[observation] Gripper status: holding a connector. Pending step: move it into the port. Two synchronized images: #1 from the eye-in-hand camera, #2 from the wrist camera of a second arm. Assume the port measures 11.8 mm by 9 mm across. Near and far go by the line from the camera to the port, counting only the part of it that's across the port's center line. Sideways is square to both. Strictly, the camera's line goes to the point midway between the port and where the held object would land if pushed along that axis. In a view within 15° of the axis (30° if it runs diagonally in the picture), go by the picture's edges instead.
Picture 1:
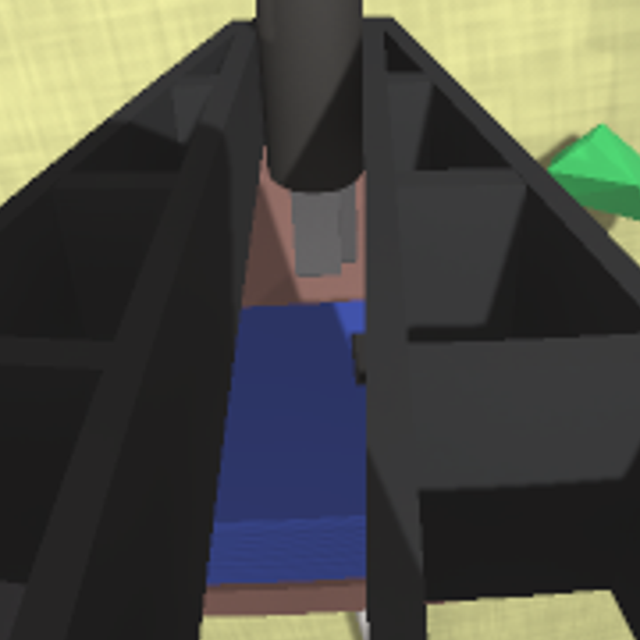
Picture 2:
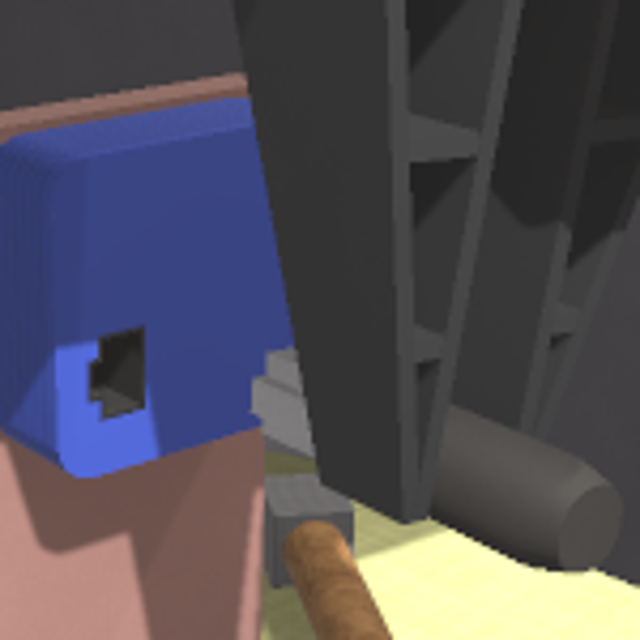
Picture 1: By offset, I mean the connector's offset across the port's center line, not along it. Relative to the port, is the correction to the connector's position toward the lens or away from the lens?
Away from the lens
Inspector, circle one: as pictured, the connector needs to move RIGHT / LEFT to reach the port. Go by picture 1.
Right
